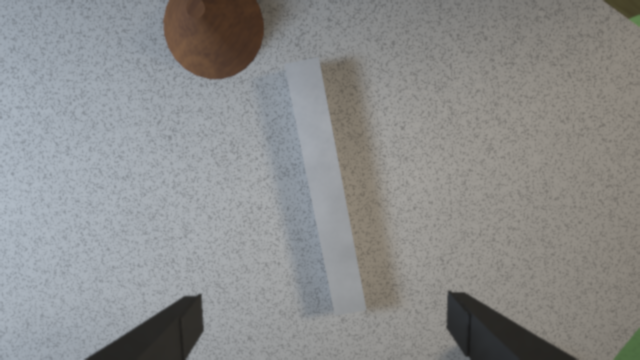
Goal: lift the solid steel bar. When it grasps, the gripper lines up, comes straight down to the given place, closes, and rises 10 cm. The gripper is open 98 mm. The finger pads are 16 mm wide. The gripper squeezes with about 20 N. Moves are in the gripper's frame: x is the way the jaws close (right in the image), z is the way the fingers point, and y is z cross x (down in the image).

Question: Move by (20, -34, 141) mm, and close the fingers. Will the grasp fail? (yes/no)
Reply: no

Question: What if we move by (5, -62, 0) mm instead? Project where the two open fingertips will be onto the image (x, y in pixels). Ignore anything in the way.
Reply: (207, 158) and (465, 153)

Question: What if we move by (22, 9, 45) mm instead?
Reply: (274, 284) and (454, 281)

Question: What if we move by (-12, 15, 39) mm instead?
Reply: (210, 299) and (393, 297)

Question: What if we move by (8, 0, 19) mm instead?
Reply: (235, 290) and (447, 287)

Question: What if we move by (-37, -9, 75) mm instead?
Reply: (188, 235) and (341, 233)

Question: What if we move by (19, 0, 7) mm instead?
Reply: (254, 302) and (485, 300)

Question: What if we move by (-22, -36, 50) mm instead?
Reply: (192, 201) and (371, 198)

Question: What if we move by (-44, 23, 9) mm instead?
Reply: (114, 351) and (335, 348)
